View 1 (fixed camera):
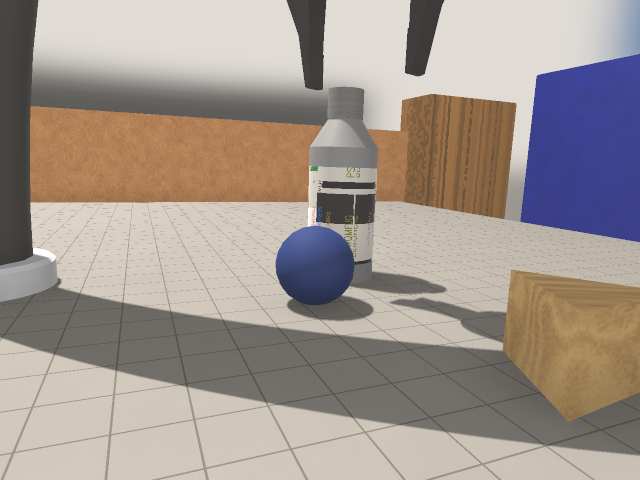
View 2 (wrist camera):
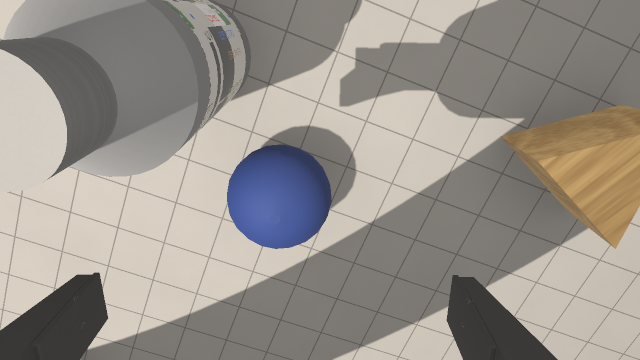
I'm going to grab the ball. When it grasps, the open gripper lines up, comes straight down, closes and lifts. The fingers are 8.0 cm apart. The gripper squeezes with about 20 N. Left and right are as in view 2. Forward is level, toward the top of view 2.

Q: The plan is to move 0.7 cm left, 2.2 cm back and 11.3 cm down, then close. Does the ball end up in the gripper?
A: Yes

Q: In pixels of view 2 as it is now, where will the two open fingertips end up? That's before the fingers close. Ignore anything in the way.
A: (202, 195) and (365, 197)
